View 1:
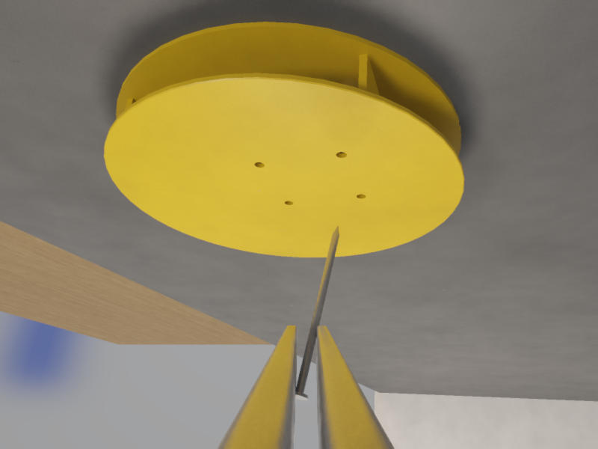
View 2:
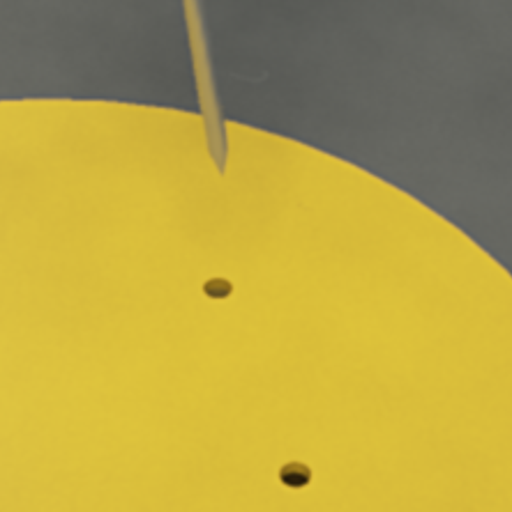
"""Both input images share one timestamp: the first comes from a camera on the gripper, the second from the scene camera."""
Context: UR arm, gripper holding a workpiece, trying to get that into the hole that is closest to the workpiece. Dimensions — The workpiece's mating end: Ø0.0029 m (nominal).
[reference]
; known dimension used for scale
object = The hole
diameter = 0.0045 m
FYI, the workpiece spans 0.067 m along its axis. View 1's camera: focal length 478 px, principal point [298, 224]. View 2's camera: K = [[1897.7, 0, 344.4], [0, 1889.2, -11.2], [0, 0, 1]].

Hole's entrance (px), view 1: [341, 155]
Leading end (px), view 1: [337, 226]
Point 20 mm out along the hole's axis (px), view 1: [339, 198]
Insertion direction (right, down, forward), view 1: [0.08, -0.91, 0.41]
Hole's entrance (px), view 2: [217, 288]
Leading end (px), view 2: [222, 174]
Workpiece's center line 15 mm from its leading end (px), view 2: [207, 84]
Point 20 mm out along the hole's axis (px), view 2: [220, 191]
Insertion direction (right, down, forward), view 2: [-0.06, 0.80, 0.59]
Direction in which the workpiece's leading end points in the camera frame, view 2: [0.10, 0.87, 0.49]
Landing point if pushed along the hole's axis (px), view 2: [218, 320]
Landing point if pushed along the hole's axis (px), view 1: [341, 163]
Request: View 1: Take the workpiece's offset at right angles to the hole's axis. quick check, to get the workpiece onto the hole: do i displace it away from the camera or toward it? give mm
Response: toward the camera, 6.6 mm
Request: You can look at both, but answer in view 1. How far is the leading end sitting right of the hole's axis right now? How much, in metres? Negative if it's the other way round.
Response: 0.0000
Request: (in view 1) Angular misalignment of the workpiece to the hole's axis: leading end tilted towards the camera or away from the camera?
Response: Away
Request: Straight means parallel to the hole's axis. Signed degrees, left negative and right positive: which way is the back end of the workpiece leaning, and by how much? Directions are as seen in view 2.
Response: -9°
